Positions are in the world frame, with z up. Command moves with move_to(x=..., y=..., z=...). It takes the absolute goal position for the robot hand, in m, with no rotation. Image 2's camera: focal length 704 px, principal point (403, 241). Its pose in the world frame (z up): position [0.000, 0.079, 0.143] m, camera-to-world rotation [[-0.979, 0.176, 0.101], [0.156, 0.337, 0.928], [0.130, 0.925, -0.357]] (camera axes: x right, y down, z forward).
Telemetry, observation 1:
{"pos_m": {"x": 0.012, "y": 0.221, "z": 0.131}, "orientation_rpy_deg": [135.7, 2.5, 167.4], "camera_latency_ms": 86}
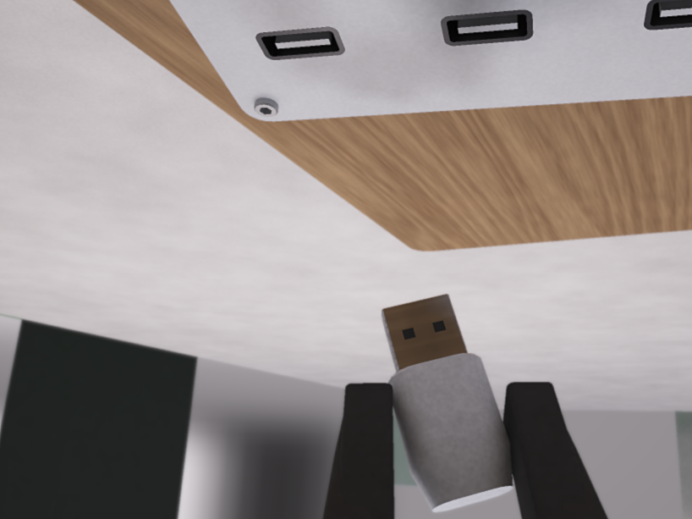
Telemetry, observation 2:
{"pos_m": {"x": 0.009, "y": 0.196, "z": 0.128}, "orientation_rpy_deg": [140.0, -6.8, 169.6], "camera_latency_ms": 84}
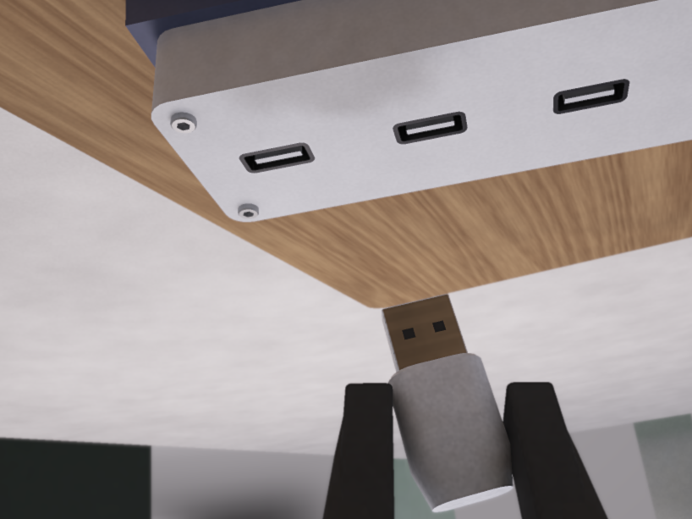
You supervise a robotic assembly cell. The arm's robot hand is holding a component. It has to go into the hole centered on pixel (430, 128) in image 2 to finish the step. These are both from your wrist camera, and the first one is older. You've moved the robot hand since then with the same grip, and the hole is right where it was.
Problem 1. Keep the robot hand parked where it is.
move_to(x=0.009, y=0.196, z=0.128)
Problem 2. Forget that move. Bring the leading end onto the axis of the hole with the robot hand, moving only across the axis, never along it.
move_to(x=0.001, y=0.196, z=0.128)
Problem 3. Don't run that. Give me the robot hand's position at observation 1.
{"x": 0.012, "y": 0.221, "z": 0.131}
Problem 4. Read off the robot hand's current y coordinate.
0.196 m
